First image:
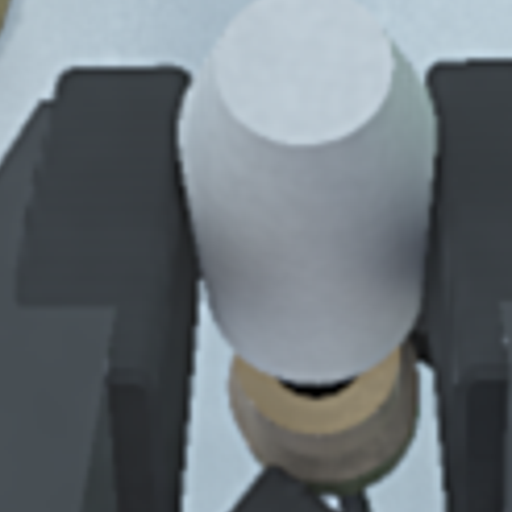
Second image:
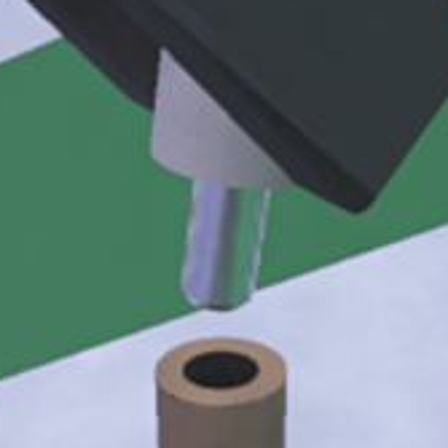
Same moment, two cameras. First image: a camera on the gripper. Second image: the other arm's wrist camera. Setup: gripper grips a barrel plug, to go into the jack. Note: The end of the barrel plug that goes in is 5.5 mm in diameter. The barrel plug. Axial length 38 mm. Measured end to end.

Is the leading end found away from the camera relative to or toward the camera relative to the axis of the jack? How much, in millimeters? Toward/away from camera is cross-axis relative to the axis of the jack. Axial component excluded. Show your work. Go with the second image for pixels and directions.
Leading end at [215, 301], jack at [220, 370]
Gap along the axis ≈ 6.3 mm
Pushed straight in, it lands at [216, 373]
Its miss has a component of 3.6 px toward the camera
Scale that way ≈ 6.51 px/mm
Offset = 3.6 / 6.51 = 0.6 mm
So: Toward, 0.6 mm
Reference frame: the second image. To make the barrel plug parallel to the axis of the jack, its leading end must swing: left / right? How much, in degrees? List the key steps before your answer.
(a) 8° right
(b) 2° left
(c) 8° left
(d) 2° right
Leading end at [215, 301]
10 mm back along its center line: [233, 173]
If it were straight, that would be at [214, 176]
The difference has a component of 19.7 px right
At about 13.96 px/mm, that's 19.7 / 13.96 = 1.4 mm
Its back end leans asin(1.4 / 10) = 8° that way, so its leading end points left
So: a
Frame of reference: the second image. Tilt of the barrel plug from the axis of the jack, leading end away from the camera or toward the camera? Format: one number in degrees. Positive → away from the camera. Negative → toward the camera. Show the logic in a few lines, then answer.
If it were straight, the barrel plug would be seen about 62° from end-on
It's seen about 67° from end-on
Its back end leans 67 - 62 = 5° away from the camera, so its leading end points toward the camera
So: -5
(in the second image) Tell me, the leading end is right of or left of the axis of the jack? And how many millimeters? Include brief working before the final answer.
Leading end at [215, 301], jack at [220, 370]
Gap along the axis ≈ 6.3 mm
Pushed straight in, it lands at [216, 373]
Its miss has a component of 4.3 px left
Scale that way ≈ 12.74 px/mm
Offset = 4.3 / 12.74 = 0.3 mm
So: Left, 0.3 mm
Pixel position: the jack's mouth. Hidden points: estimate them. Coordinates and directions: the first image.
[316, 352]
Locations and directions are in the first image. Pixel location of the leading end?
[316, 344]
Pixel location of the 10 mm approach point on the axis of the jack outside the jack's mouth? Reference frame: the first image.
[310, 323]
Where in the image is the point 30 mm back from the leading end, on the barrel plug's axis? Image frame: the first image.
[307, 139]
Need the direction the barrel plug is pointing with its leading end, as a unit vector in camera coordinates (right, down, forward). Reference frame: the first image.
[0.06, 0.41, 0.91]
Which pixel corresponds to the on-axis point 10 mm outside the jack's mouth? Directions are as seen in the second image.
[219, 253]
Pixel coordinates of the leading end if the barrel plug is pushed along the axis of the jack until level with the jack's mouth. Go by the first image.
[320, 361]
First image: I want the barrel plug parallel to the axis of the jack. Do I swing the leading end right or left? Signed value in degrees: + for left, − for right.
-1
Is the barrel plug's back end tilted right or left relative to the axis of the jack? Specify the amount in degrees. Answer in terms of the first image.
Right, 1°
